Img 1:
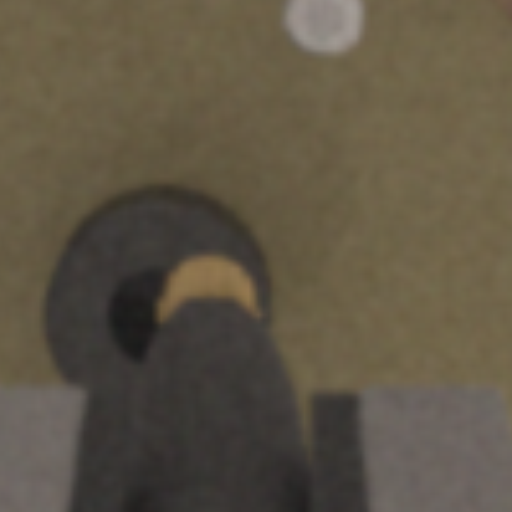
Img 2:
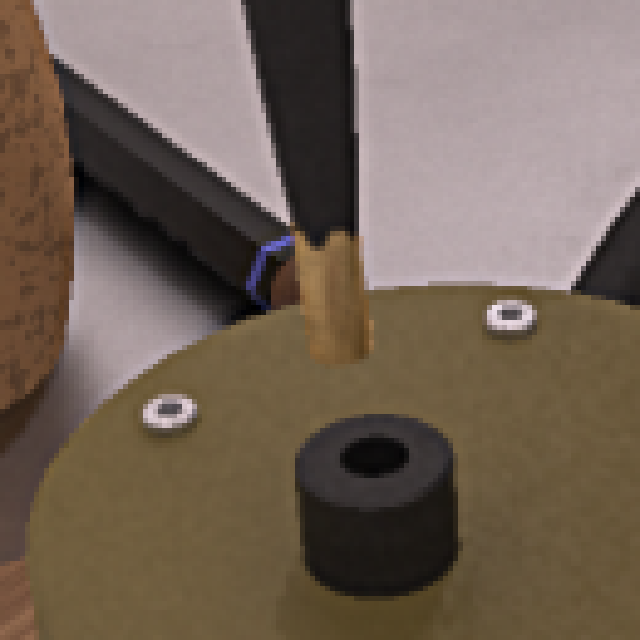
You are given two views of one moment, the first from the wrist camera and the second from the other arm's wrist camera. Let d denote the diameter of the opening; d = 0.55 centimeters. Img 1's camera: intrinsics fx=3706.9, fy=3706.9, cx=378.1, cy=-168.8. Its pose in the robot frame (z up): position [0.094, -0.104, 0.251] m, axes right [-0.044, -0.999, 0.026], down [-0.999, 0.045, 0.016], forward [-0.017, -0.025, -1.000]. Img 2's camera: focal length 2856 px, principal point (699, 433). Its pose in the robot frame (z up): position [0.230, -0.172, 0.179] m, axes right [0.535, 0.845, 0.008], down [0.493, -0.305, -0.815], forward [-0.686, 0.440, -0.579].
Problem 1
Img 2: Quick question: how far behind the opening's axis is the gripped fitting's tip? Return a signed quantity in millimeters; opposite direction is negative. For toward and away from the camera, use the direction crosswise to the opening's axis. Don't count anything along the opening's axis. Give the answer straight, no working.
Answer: -3.5
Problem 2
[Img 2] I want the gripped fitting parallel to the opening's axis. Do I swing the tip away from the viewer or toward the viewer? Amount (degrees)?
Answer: Away, 1.5°
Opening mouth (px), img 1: (156, 316)
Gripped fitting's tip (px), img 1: (208, 302)
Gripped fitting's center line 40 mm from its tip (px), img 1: (218, 481)
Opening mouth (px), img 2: (374, 456)
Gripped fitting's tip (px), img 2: (341, 349)
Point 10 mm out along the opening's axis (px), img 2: (366, 350)
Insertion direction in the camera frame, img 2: [-0.01, 0.82, 0.58]
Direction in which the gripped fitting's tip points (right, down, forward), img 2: [0.04, 0.83, 0.56]
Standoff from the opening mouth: 12.5 mm
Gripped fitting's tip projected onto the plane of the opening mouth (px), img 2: (351, 485)
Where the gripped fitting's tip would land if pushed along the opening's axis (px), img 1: (213, 269)
